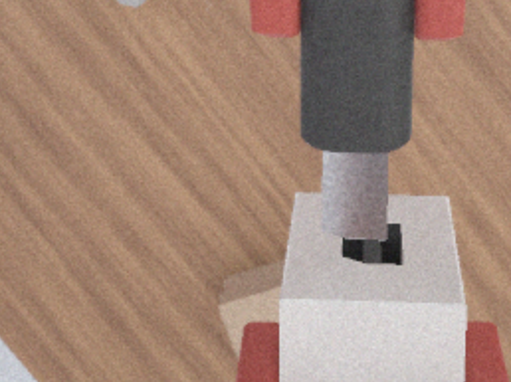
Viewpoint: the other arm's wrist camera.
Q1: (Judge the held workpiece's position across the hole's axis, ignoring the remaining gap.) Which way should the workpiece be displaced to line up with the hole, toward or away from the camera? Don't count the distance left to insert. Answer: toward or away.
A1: away
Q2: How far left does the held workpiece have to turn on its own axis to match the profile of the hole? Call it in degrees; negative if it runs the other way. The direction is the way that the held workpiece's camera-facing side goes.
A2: 0
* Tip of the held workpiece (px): (354,219)
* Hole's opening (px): (372,242)
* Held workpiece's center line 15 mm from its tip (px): (356,98)
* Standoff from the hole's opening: 7.9 mm
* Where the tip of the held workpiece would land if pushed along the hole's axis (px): (353,280)
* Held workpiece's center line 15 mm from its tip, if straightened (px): (356,98)
